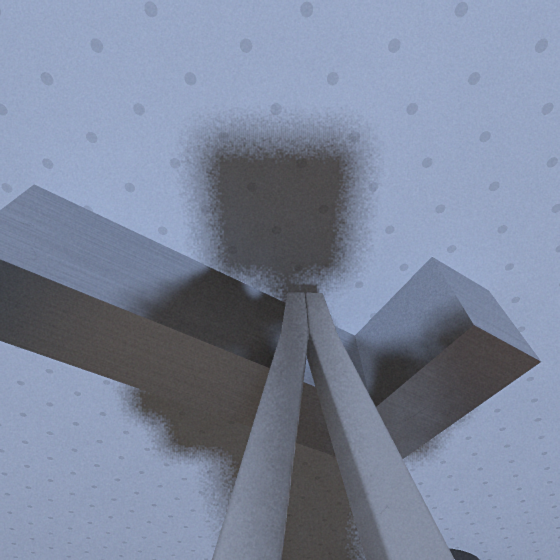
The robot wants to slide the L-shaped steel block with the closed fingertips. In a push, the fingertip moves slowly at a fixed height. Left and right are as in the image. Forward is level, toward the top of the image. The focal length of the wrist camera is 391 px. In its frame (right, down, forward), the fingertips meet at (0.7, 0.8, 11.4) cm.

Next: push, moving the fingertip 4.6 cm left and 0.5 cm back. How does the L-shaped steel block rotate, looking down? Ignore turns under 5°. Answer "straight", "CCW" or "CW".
CCW
